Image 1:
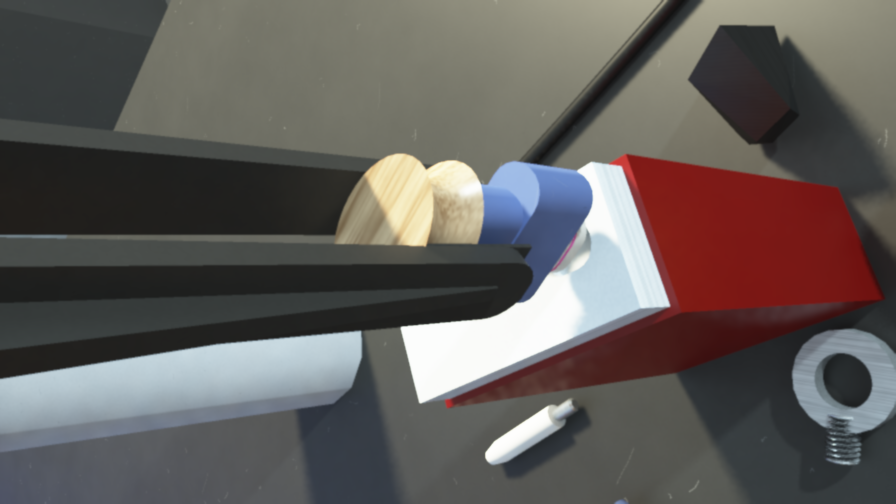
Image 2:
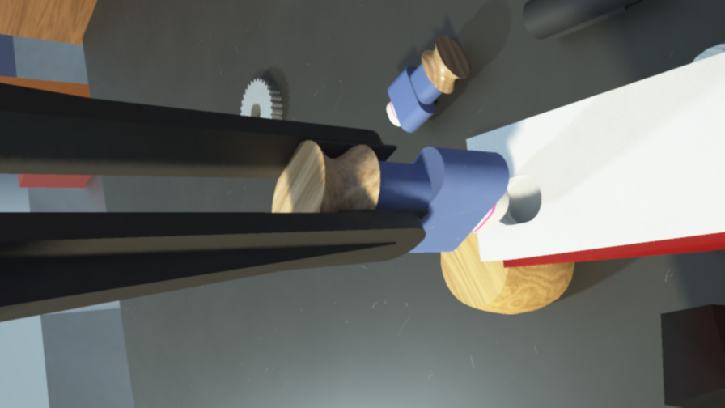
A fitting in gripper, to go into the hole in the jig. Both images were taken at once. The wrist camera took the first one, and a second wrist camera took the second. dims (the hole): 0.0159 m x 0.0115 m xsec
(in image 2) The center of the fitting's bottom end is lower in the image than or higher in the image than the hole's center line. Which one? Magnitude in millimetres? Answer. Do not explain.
1.0 mm lower

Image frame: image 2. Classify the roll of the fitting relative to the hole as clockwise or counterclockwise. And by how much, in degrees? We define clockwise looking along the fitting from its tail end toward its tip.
28.9° counterclockwise

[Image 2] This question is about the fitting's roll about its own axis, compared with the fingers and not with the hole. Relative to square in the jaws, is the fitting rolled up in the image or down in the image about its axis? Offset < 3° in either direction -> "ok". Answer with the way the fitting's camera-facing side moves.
up

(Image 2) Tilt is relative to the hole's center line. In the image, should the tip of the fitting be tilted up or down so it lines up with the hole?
up

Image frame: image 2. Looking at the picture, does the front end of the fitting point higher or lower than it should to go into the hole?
lower

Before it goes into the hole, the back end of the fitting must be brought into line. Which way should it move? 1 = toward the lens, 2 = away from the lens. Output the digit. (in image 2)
1

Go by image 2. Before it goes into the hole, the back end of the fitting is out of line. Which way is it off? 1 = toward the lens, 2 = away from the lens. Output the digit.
2

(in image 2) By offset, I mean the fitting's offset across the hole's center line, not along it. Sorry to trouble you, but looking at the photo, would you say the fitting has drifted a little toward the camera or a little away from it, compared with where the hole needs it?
away

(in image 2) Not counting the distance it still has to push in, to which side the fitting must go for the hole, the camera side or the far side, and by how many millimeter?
To the camera side, 3.8 mm.
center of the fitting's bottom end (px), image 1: (559, 238)
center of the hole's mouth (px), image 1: (562, 247)
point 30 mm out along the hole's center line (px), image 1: (461, 245)
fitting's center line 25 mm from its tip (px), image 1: (484, 236)
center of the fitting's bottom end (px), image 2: (489, 204)
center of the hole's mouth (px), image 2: (515, 200)
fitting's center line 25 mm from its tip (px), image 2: (404, 201)
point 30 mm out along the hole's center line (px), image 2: (423, 200)
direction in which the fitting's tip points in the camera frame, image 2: [0.86, 0.03, 0.51]
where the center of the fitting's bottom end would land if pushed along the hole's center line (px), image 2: (503, 204)
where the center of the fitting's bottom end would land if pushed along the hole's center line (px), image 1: (575, 239)

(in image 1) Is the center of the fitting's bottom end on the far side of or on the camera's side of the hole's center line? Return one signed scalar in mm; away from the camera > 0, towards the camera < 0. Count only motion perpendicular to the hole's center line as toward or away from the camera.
-3.5

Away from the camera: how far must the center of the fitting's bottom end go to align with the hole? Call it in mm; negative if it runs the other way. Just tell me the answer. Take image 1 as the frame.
3.5
